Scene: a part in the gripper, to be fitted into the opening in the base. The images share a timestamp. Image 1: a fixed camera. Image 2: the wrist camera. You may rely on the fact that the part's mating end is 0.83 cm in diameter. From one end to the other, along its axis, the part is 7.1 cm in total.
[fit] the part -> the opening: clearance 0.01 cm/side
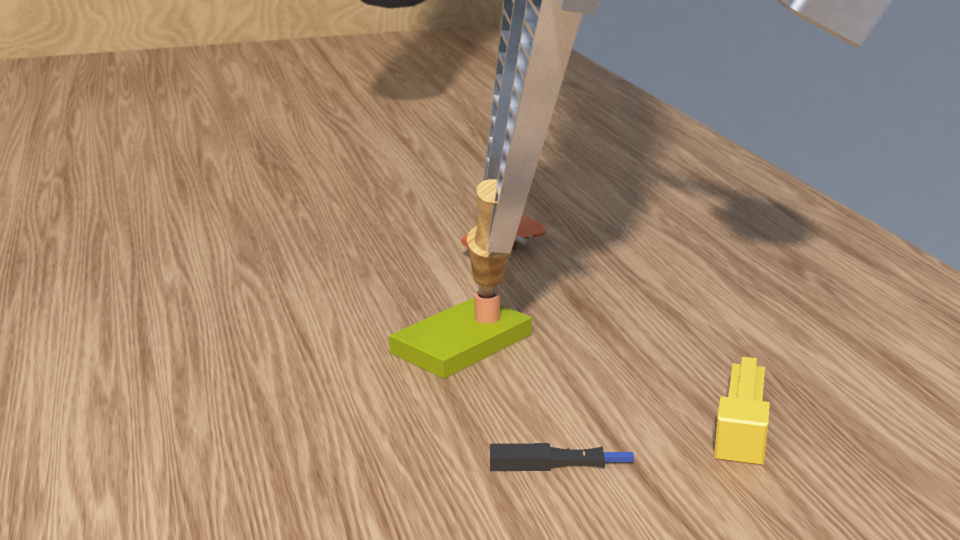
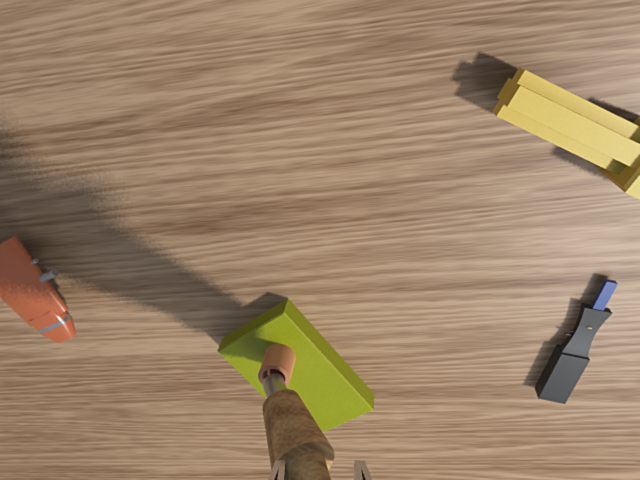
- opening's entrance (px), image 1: (486, 294)
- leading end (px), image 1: (486, 290)
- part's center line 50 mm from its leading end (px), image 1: (490, 222)
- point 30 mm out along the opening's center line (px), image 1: (486, 237)
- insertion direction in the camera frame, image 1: [0.01, 0.92, 0.40]
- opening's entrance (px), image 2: (273, 377)
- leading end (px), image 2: (272, 381)
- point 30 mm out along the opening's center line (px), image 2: (255, 442)
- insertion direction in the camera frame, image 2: [0.12, -0.46, 0.88]
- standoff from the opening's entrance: 1.9 mm
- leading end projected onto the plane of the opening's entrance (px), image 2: (273, 377)
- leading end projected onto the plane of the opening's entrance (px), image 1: (486, 294)

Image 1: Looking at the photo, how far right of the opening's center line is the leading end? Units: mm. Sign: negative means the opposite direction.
0.0
